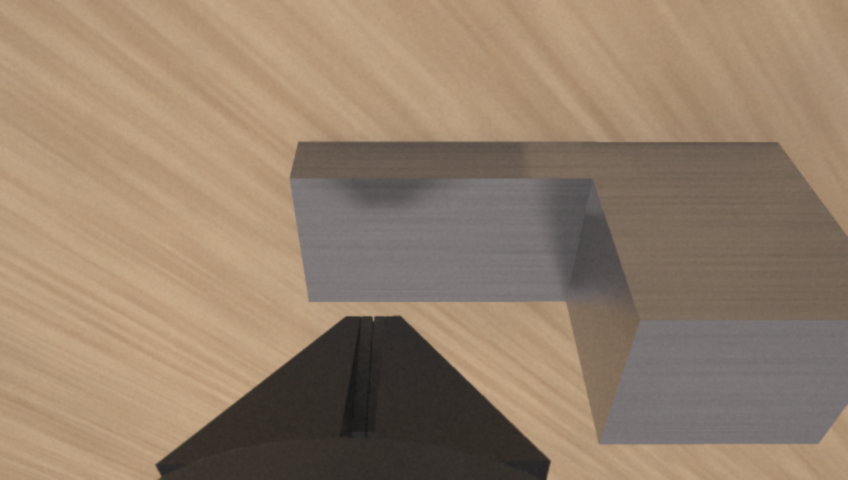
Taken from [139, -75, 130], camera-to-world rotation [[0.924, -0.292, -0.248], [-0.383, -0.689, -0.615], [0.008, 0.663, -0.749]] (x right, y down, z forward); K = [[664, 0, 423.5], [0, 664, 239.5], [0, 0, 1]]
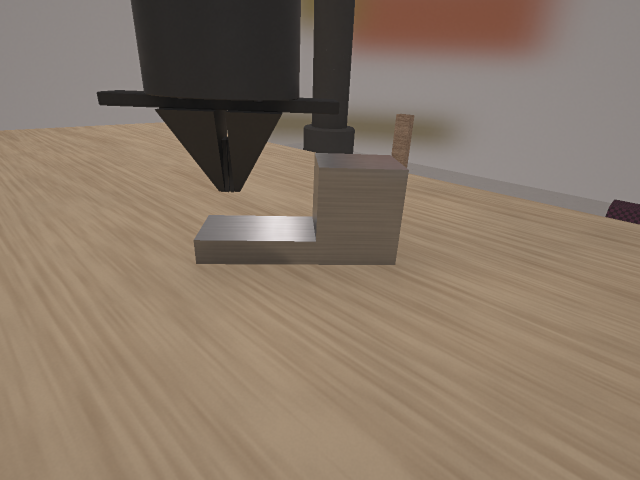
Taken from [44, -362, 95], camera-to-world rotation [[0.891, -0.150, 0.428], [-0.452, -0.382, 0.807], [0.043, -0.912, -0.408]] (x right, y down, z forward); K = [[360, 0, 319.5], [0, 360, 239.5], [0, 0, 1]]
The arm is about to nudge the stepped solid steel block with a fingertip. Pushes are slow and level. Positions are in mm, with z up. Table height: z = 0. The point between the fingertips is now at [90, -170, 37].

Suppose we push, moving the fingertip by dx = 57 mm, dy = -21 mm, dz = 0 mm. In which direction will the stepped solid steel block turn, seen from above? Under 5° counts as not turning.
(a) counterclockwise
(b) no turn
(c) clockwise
b
